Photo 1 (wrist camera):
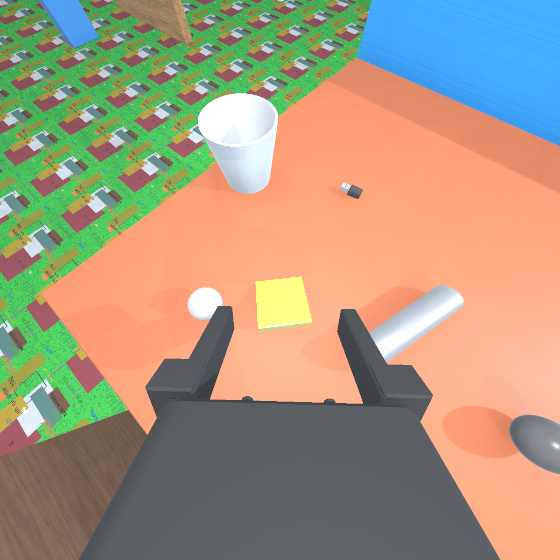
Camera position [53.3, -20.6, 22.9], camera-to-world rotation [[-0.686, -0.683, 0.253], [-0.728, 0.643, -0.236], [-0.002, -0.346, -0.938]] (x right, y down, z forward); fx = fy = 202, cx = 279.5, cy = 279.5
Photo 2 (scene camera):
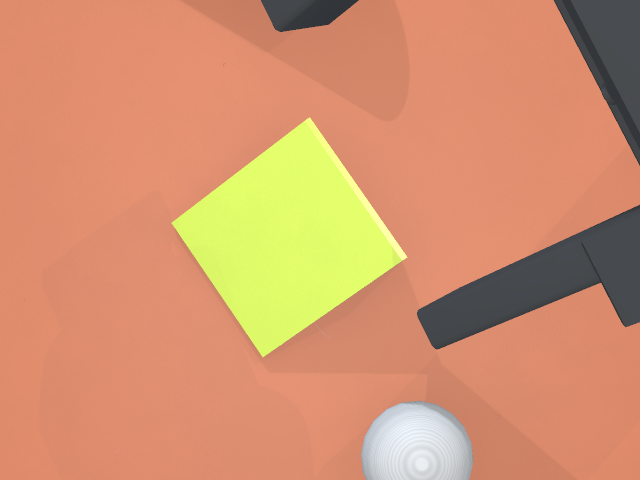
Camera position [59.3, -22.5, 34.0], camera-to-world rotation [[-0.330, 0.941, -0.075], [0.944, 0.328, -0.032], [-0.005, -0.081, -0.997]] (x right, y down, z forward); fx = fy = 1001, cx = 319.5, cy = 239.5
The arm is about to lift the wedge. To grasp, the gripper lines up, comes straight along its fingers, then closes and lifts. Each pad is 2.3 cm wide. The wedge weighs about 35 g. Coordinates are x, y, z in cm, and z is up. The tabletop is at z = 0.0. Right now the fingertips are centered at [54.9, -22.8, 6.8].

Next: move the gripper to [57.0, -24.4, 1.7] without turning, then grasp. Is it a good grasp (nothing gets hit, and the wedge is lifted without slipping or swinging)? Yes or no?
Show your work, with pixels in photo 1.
Open fingertips: [243, 300] and [321, 302]
Their height above the table: 1.7 cm
Way in: clear.
The fingers overlap it by 1.7 cm from their tips.
Width at the pads: 5.6 cm
Once gripped, the pads press on it about 10° from head-on.
Weight: about 35 g
Center of mass: [282, 307]
The pads can hold that.
Answer: Yes

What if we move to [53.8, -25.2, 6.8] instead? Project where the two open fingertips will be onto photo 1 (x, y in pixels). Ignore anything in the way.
[265, 306] and [368, 309]
